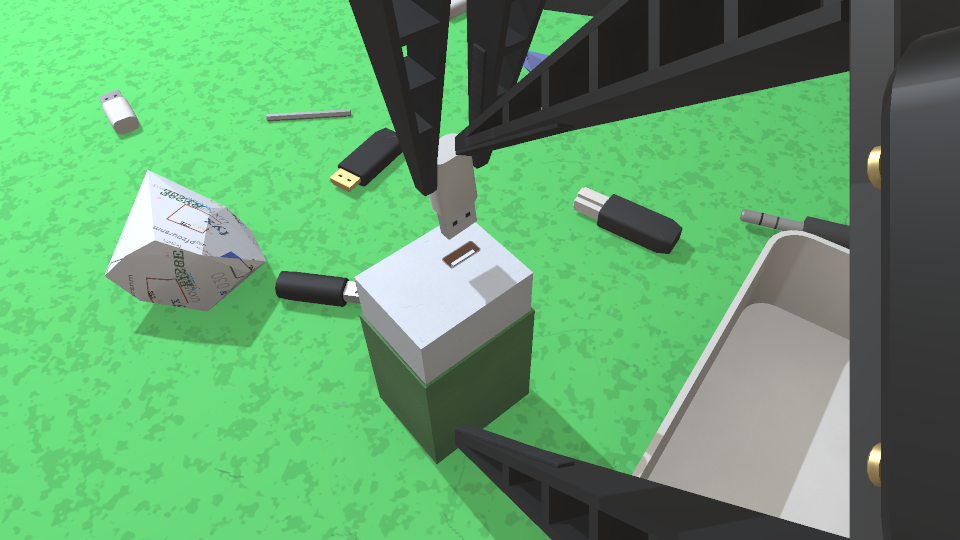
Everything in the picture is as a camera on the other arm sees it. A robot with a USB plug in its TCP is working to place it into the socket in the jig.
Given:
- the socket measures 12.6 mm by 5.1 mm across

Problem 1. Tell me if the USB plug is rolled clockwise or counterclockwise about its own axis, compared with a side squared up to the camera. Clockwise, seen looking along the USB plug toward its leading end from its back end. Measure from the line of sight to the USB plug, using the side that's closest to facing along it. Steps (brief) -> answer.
Across its leading end, its midline runs from (445, 236) to (473, 217)
Square to the camera, that would run from (441, 230) to (477, 223)
So it's rolled about 31° counterclockwise
Final answer: Counterclockwise
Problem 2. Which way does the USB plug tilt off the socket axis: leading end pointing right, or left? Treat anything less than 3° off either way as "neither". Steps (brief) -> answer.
Leading end at (459, 227)
30 mm back along its center line: (446, 159)
If it were straight, that would be at (455, 158)
The difference has a component of 8.6 px left
At about 3.39 px/mm, that's 8.6 / 3.39 = 2.5 mm
Its back end leans asin(2.5 / 30) = 5° that way, so its leading end points right
Final answer: Right
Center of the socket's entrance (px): (461, 254)
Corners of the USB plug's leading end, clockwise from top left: (440, 233), (469, 214), (477, 221), (449, 240)
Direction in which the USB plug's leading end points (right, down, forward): [0.10, 0.62, 0.77]
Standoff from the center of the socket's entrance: 13.9 mm
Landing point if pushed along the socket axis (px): (460, 254)
